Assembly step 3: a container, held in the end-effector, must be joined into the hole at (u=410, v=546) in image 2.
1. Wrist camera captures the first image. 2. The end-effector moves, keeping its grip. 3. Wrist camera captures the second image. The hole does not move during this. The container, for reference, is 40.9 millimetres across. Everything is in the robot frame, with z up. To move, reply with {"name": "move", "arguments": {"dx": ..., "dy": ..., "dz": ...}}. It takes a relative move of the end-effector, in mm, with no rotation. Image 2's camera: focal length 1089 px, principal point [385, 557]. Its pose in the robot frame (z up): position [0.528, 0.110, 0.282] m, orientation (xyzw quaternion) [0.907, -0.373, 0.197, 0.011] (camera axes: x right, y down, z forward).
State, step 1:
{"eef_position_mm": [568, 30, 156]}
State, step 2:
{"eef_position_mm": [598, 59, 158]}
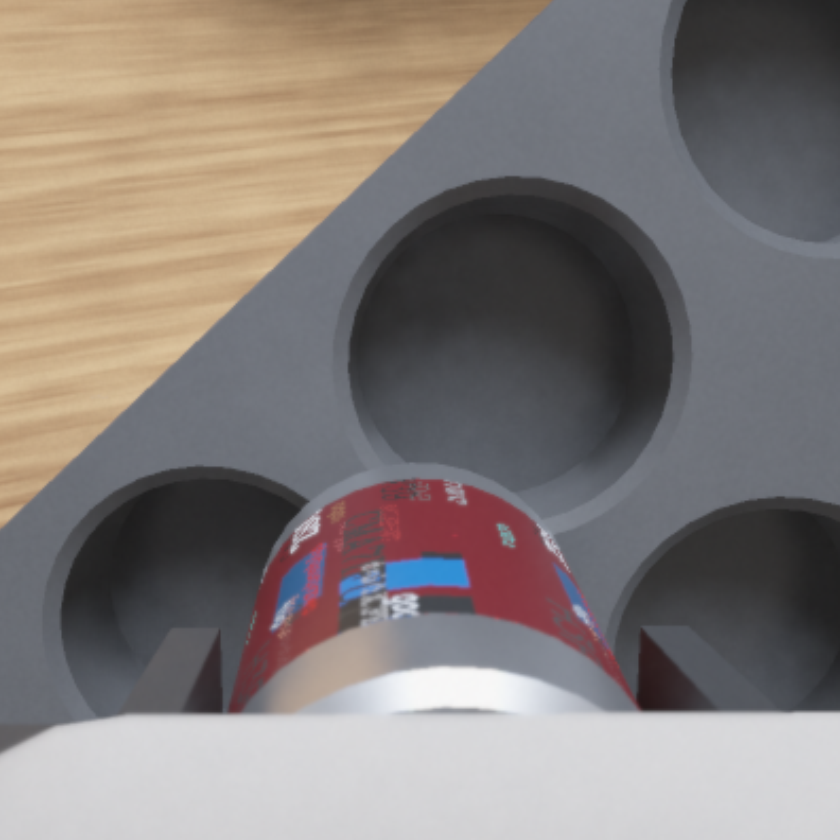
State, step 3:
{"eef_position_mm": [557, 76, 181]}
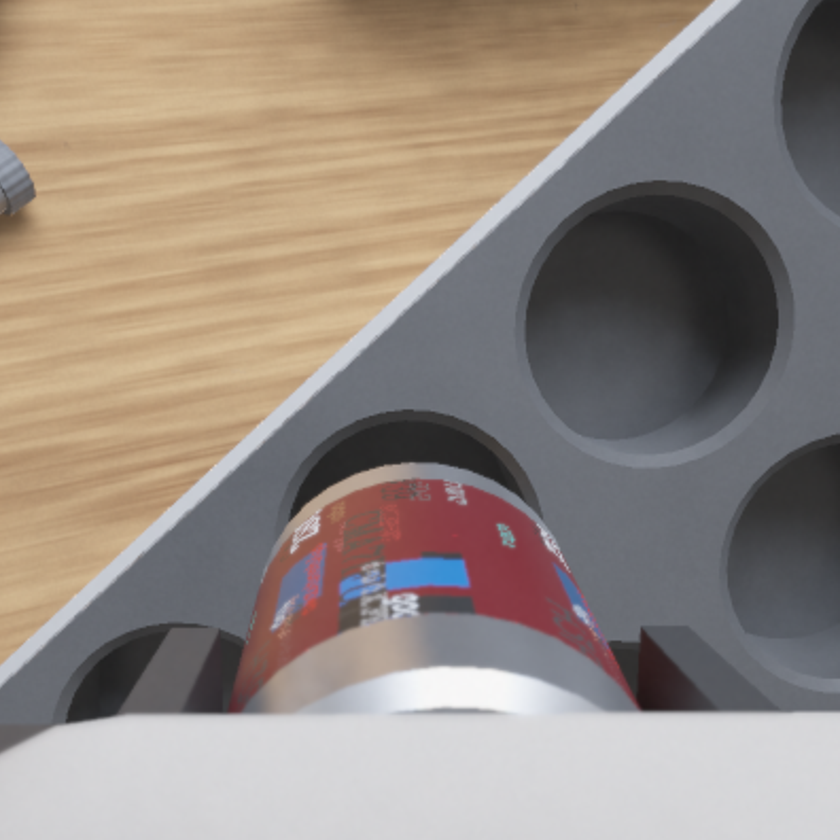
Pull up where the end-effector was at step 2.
[598, 59, 158]
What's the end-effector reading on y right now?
76
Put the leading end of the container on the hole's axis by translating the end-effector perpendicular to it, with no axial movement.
{"name": "move", "arguments": {"dx": 1, "dy": -1, "dz": 0}}
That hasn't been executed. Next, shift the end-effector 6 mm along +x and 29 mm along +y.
{"name": "move", "arguments": {"dx": 6, "dy": 29, "dz": 0}}
